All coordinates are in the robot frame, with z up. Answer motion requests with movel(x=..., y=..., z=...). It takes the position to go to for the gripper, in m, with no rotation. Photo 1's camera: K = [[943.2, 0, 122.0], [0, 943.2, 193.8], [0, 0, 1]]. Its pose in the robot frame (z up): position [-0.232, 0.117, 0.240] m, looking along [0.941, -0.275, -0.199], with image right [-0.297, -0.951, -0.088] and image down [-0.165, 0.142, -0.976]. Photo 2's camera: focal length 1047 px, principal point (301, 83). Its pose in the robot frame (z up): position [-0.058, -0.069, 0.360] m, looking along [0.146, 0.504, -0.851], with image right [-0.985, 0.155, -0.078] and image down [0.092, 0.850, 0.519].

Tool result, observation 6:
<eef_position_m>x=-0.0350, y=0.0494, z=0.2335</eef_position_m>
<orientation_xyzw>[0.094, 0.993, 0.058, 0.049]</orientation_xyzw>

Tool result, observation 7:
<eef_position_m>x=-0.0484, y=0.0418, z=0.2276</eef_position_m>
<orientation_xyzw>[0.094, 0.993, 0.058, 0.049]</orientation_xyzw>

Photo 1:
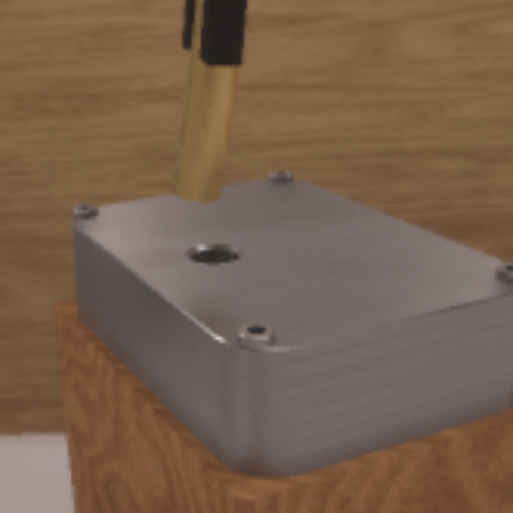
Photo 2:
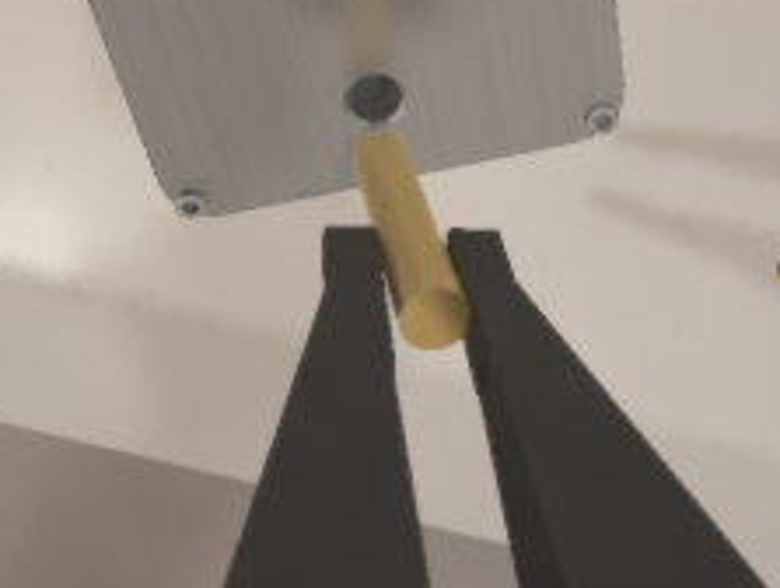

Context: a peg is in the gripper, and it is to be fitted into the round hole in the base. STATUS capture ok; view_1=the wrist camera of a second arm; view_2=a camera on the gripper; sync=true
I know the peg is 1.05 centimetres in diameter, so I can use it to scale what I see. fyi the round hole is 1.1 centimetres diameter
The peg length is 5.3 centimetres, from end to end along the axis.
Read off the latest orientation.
[0.094, 0.993, 0.058, 0.049]

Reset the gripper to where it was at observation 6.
movel(x=-0.0350, y=0.0494, z=0.2335)

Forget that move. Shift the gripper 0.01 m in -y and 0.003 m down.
movel(x=-0.0484, y=0.0318, z=0.2246)

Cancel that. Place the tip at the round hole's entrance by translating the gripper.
movel(x=-0.0476, y=0.0383, z=0.2133)
